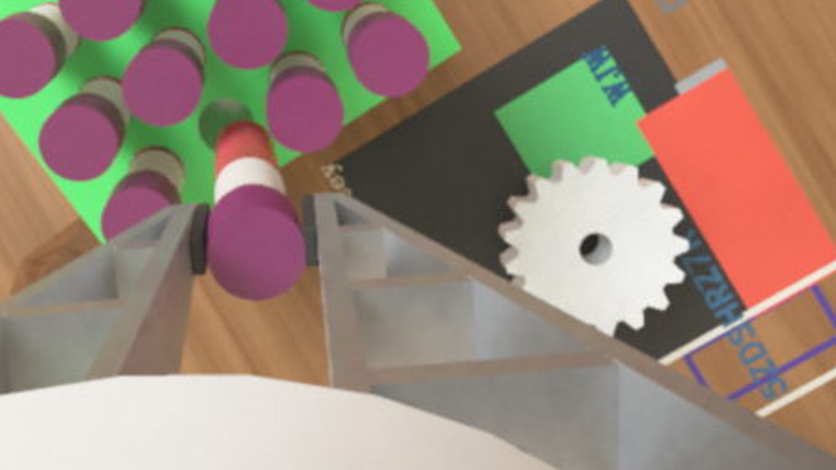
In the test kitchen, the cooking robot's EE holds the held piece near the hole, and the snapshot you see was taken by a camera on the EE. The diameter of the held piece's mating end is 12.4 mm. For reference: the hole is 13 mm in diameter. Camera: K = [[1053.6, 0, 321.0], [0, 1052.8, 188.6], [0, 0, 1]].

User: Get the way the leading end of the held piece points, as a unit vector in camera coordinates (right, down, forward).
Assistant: [-0.10, -0.27, 0.96]

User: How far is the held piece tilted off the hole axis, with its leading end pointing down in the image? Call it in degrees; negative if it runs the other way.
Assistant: 0

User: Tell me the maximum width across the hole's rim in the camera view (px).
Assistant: 58 px

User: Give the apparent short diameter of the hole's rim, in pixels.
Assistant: 56 px

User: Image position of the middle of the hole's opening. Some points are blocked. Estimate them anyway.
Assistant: (226, 126)

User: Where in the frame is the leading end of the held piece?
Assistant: (244, 147)

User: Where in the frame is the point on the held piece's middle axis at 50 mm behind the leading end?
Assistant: (252, 218)

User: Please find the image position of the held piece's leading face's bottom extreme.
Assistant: (245, 173)

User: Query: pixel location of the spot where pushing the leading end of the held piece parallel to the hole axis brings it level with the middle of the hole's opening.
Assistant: (245, 130)

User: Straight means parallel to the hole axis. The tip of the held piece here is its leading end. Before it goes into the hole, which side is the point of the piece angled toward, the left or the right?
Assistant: It's angled toward the left.

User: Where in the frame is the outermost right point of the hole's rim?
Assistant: (255, 126)

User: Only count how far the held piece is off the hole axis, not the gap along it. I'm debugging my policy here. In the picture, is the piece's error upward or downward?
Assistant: Downward

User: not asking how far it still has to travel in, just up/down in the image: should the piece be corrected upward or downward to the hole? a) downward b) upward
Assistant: b
